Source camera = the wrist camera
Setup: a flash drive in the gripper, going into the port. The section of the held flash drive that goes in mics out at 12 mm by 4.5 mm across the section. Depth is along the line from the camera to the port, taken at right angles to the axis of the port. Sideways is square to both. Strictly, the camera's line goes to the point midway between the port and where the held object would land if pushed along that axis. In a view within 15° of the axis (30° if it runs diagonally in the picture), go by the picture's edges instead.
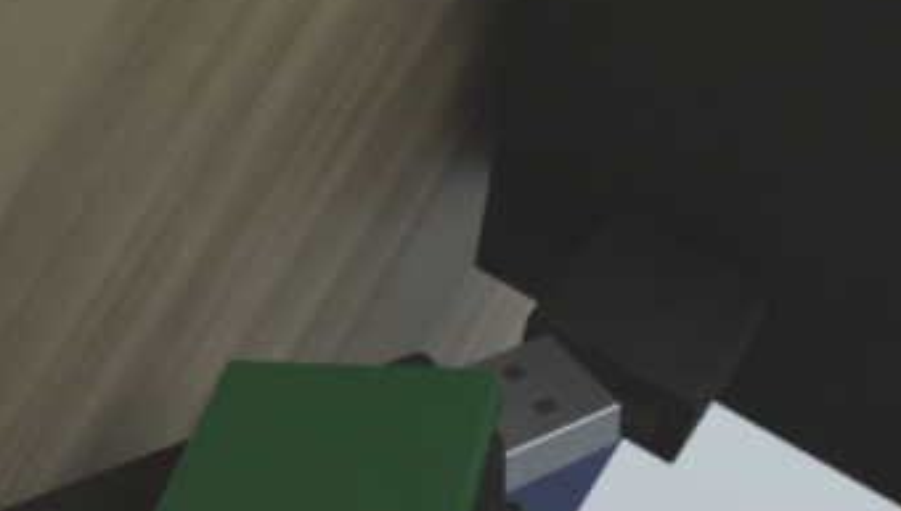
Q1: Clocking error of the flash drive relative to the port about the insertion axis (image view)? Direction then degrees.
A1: CCW 18 deg
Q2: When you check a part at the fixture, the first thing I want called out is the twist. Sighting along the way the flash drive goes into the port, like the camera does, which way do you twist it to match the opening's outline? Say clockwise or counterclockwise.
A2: clockwise
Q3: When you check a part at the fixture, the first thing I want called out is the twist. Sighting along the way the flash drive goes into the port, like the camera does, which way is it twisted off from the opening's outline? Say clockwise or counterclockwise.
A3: counterclockwise
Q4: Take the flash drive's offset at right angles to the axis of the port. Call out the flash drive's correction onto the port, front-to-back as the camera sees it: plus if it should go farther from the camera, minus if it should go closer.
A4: +11.6 mm
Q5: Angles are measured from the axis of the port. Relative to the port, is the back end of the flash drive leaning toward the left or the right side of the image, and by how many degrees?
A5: Toward the left side, 28 degrees
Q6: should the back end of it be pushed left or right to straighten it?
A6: right
